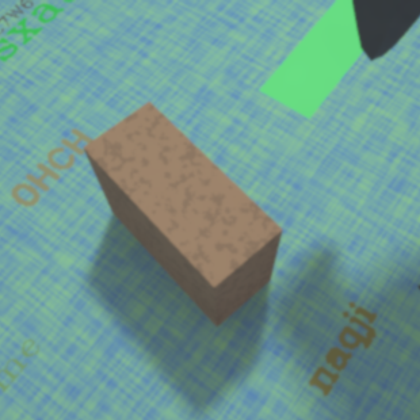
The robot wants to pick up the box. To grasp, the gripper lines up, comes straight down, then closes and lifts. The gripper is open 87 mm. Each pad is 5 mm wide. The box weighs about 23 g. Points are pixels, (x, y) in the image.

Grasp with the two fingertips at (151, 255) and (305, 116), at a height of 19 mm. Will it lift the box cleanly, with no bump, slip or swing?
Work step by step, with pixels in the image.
Way in: clear.
The fingers overlap it by 28 mm from their tips.
Width at the pads: 28 mm
Once gripped, the pads press on it head-on.
Weight: about 23 g
Center of mass: (184, 219), 1 mm horizontally from the middle of where it's gripped
The pads can hold that.
Answer: Yes
